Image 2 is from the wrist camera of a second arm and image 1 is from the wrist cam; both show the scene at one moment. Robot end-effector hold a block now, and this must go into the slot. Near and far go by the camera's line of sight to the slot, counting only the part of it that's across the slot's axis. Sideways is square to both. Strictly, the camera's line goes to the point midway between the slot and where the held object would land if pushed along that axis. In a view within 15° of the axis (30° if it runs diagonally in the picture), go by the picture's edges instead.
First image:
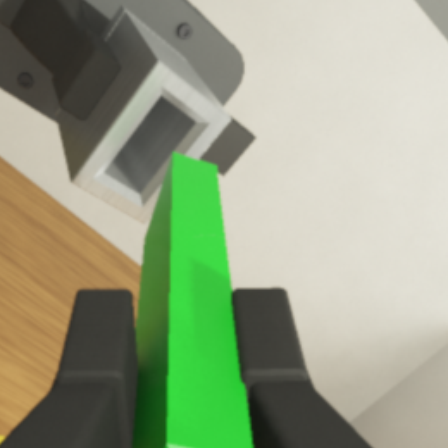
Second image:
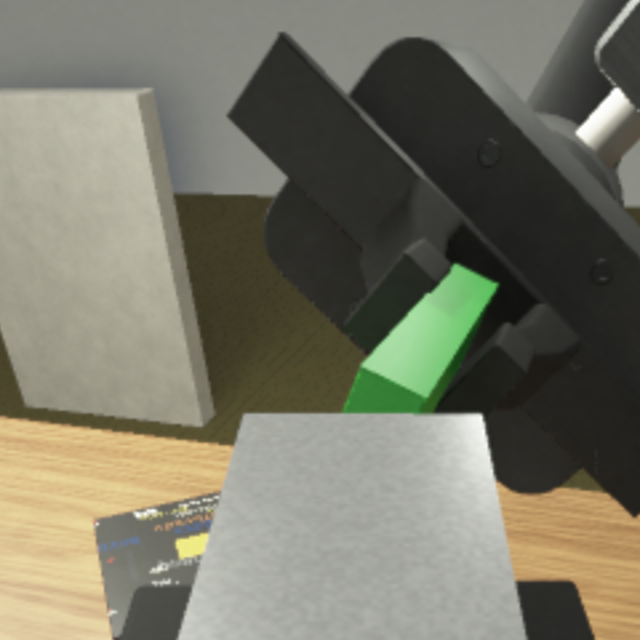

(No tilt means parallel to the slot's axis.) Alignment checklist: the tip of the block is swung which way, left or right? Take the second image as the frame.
left

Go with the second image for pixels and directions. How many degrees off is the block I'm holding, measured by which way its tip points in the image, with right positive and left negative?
-14°

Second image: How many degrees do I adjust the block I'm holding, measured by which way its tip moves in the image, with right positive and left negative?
14°

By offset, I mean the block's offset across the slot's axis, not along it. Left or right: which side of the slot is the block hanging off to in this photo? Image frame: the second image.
left

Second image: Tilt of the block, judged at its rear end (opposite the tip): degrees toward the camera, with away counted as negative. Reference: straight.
-6°

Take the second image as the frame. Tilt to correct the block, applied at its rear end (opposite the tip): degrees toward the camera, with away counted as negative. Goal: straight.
6°
